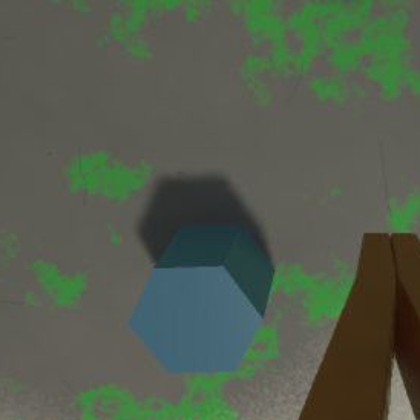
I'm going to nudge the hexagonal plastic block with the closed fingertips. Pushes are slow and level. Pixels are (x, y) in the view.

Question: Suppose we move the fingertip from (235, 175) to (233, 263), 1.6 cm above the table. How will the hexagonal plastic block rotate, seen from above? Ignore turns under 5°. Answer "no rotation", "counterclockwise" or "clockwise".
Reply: clockwise
